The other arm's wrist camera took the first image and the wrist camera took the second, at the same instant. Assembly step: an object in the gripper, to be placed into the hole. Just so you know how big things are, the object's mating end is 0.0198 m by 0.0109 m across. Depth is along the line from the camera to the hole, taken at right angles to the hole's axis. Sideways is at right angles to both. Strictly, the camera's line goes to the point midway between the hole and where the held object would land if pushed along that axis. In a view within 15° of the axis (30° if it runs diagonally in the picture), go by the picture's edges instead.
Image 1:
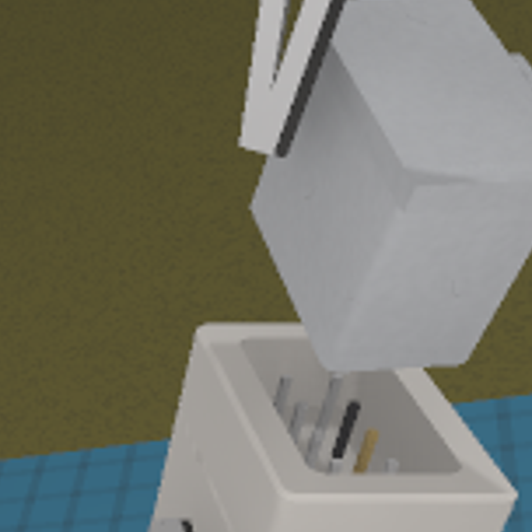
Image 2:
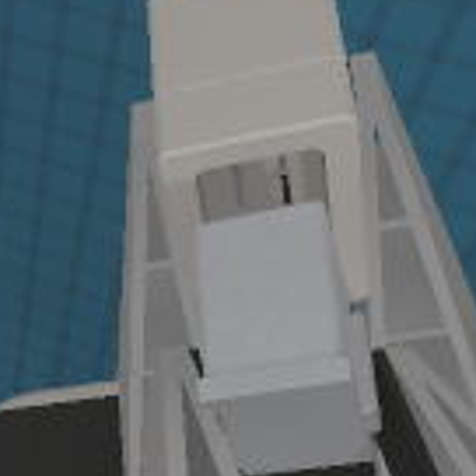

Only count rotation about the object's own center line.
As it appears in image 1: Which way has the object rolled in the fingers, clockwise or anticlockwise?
anticlockwise
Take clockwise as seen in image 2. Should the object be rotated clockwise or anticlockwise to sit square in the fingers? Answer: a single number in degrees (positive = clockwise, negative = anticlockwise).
28
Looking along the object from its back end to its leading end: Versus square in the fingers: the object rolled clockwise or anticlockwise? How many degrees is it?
anticlockwise, 28°
